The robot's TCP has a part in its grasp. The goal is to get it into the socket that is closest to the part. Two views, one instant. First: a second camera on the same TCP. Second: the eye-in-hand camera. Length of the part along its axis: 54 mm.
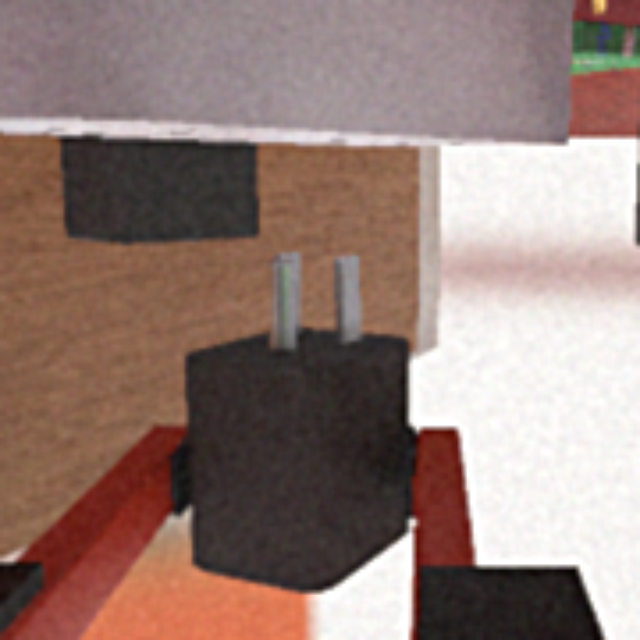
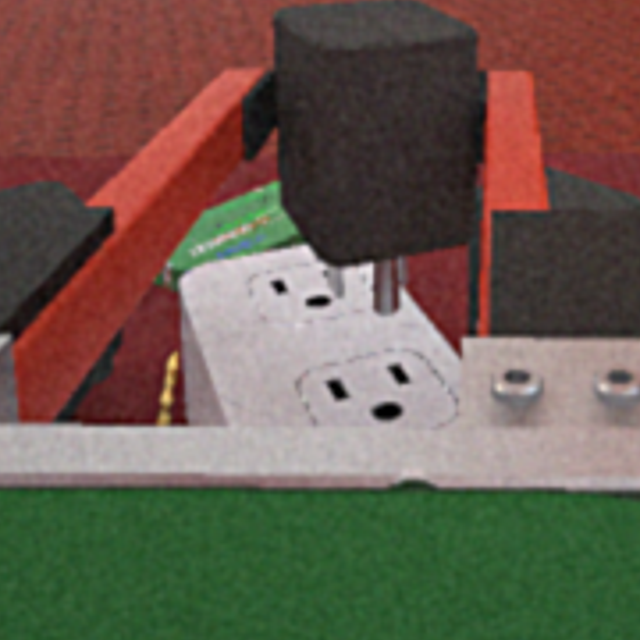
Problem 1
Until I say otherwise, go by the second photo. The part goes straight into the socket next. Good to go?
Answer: Yes. It's lined up and straight, so slide it straight in.
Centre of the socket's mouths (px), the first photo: (299, 139)
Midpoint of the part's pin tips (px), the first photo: (301, 257)
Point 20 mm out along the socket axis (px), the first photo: (301, 256)
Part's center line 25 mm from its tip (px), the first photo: (303, 396)
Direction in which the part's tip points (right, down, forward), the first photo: [0.01, -0.98, -0.19]
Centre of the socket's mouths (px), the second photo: (377, 395)
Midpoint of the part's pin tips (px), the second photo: (376, 297)
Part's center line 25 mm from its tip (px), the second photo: (373, 172)
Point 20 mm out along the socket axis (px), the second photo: (375, 299)
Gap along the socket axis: 0.0203 m
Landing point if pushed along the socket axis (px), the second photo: (377, 394)
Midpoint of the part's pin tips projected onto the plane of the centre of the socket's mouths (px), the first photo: (299, 139)
